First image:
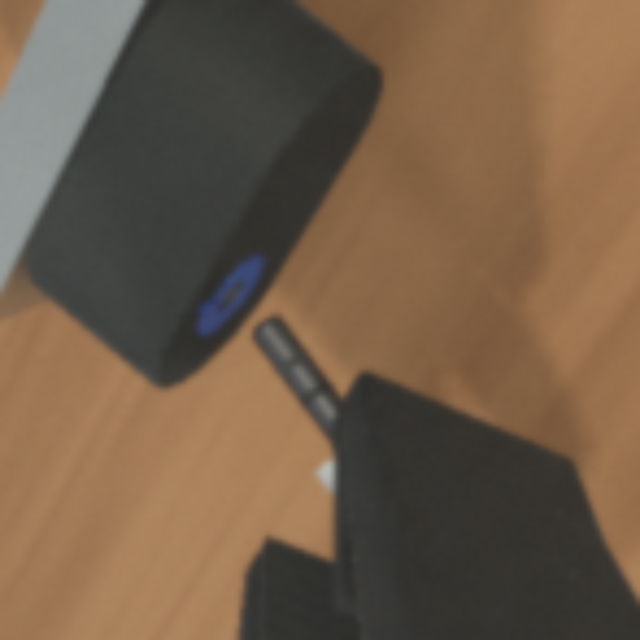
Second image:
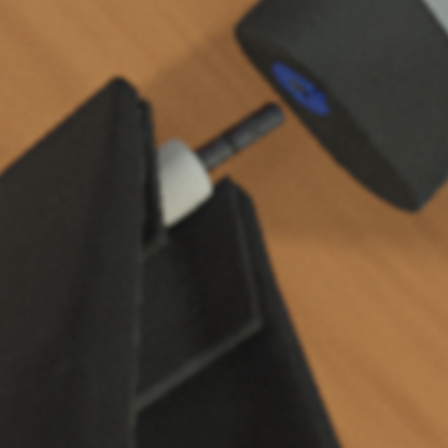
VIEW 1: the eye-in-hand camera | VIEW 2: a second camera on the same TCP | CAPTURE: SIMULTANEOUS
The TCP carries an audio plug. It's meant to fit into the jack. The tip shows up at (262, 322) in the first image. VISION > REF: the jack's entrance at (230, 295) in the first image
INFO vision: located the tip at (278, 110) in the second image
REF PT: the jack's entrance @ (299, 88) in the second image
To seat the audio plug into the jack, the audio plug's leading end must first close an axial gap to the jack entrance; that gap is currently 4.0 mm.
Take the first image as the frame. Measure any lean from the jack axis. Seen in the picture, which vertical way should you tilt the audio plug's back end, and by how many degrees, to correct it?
Up, 14°
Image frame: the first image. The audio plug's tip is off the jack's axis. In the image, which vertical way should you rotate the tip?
Down
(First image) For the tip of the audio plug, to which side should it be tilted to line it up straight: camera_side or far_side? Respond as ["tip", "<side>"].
["tip", "far_side"]
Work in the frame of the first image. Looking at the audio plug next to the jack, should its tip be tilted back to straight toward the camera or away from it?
Its tip should be tilted back away from the camera.
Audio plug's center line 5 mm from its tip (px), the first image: (295, 366)
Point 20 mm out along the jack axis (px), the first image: (395, 430)
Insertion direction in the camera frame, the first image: [-0.76, -0.64, 0.09]
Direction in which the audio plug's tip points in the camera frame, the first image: [-0.60, -0.80, -0.05]
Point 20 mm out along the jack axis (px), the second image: (194, 201)
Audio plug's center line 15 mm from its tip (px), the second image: (184, 172)
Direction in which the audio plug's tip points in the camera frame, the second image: [0.83, -0.54, 0.15]
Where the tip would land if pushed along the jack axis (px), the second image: (299, 88)
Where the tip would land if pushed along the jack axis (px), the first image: (230, 296)
